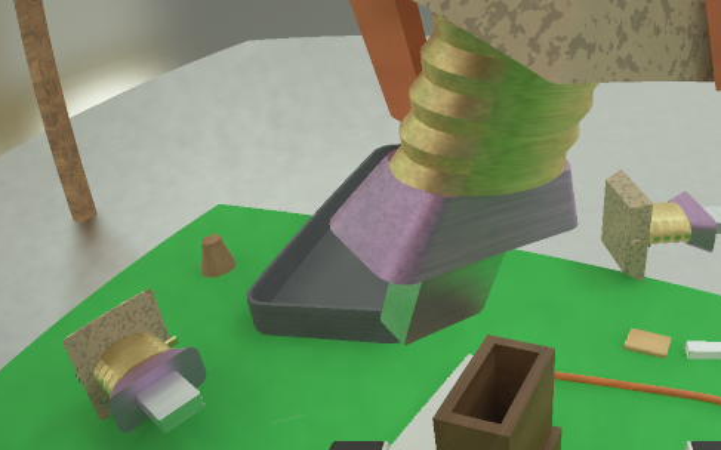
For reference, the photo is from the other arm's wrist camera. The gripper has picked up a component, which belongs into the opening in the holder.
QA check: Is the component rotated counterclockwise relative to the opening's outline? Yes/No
No
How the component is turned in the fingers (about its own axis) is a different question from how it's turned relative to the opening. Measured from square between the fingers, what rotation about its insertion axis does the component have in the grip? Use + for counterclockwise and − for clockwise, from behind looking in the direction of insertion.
-24°
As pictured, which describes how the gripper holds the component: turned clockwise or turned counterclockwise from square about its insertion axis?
It's held turned clockwise from square.
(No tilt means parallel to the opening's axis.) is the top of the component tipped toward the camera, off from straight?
yes
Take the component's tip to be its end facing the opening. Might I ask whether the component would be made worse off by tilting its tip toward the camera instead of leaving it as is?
No
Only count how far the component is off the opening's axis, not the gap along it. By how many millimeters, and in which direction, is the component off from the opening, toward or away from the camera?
4.3 mm away from the camera
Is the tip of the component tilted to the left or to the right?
The tip is tilted to the left.
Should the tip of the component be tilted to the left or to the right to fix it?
The tip should be tilted to the right.
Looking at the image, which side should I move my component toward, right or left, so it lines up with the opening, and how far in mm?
Right, 12.3 mm
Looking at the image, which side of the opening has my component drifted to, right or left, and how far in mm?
Left, 12.3 mm
